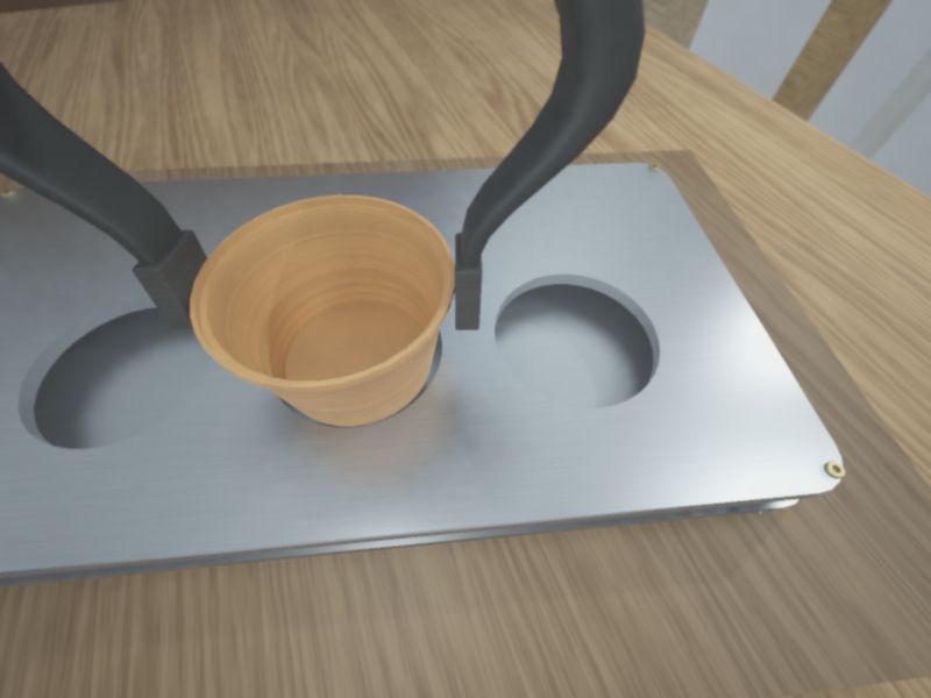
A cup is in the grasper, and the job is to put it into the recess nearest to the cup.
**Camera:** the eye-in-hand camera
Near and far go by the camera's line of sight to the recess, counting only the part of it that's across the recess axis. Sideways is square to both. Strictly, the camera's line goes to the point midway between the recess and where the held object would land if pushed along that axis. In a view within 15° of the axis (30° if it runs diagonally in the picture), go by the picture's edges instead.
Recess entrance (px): (357, 348)
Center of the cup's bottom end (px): (358, 357)
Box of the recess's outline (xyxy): [269, 285, 442, 427]
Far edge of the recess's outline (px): (335, 289)
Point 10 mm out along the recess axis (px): (350, 329)
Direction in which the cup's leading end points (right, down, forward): [-0.02, 0.55, 0.83]
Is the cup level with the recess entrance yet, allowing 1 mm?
Yes
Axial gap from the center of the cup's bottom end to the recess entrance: 0.2 mm
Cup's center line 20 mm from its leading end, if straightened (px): (343, 317)
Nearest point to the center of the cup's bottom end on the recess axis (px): (357, 347)
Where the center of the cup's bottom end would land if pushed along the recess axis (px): (358, 358)
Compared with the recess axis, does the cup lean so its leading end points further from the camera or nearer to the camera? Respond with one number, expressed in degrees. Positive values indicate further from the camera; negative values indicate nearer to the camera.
0.0
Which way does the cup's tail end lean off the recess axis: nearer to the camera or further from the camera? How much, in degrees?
0.0°
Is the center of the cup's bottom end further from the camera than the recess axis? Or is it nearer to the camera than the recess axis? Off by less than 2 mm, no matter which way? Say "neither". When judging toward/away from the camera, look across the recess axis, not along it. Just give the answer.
Nearer
